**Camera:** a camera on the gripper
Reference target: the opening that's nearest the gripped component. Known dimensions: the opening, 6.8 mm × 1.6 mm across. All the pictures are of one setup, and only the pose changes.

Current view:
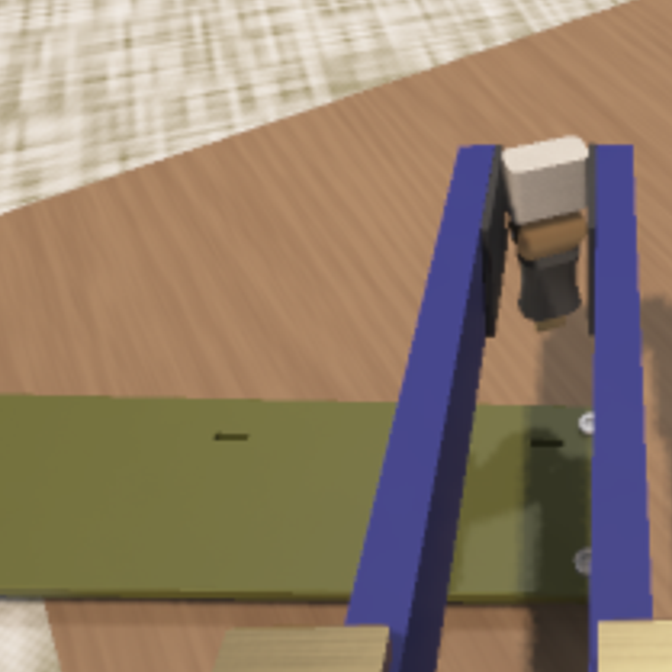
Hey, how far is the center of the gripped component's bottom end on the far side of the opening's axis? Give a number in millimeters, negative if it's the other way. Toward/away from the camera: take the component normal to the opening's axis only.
8
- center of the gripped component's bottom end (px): (550, 327)
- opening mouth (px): (547, 442)
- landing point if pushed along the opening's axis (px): (548, 409)

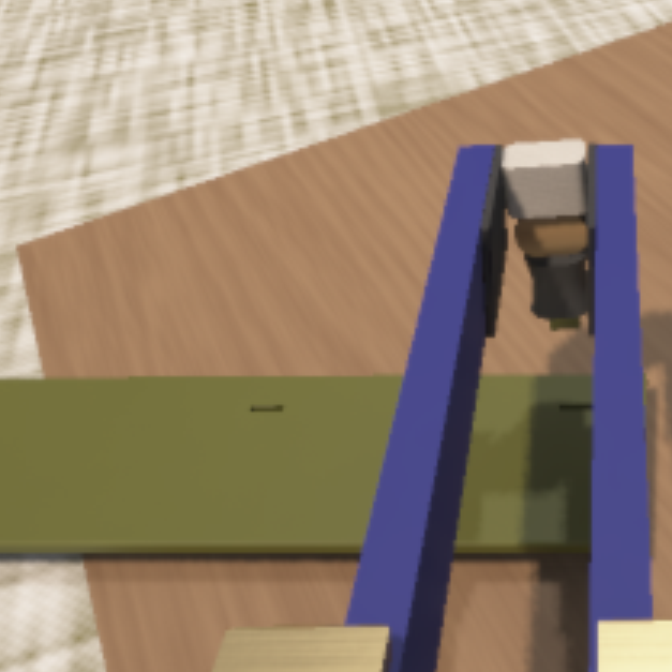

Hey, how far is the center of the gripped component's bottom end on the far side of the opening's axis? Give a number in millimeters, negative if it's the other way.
5
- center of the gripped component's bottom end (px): (565, 328)
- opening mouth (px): (575, 406)
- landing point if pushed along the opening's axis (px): (570, 389)

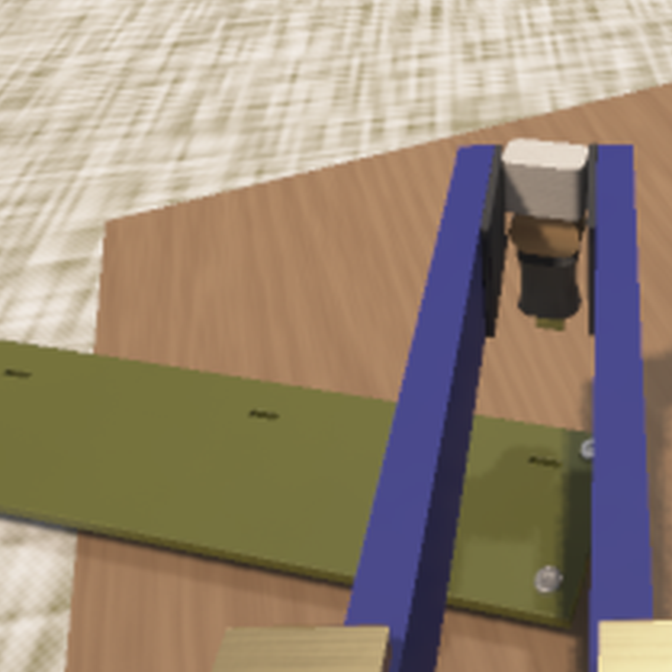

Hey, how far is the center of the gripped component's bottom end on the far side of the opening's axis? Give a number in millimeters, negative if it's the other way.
9
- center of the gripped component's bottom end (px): (550, 327)
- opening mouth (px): (545, 461)
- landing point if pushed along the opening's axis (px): (558, 424)

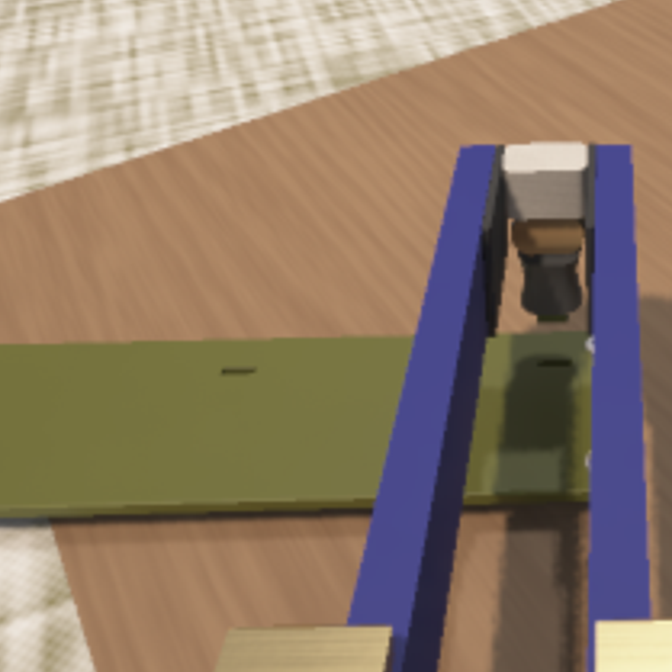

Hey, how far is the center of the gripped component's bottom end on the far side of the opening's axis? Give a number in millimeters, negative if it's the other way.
3
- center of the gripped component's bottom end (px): (553, 321)
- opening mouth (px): (555, 362)
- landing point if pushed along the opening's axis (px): (553, 351)

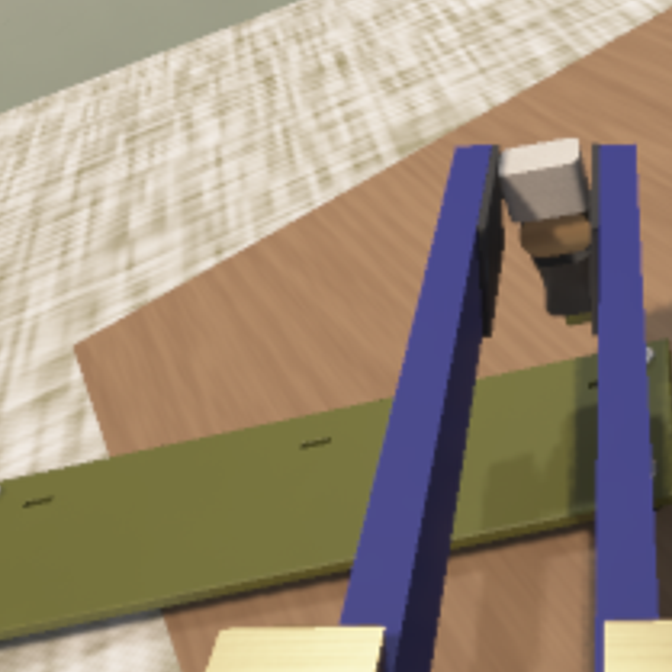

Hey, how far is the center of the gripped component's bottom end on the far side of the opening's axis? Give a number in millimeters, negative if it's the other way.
-1
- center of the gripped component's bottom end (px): (582, 322)
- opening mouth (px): (604, 382)
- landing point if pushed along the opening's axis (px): (603, 387)

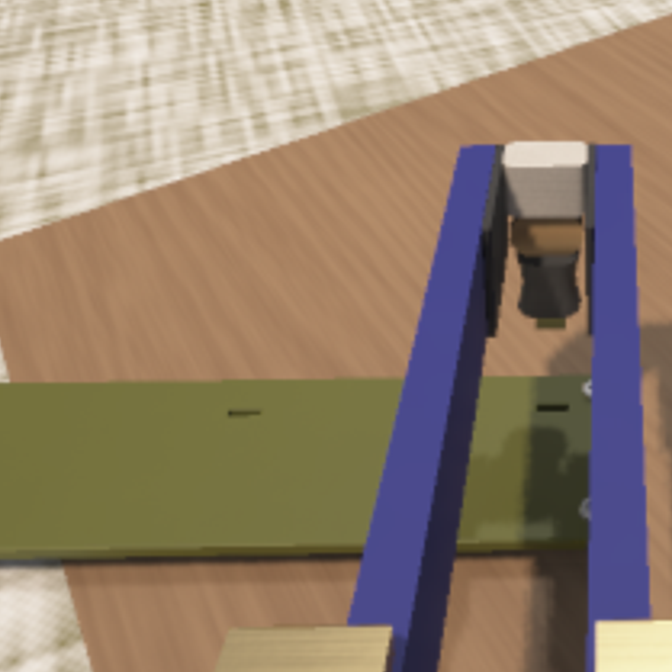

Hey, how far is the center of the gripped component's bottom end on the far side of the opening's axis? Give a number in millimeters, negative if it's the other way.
0
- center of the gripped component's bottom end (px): (550, 327)
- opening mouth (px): (552, 407)
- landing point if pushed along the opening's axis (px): (552, 407)
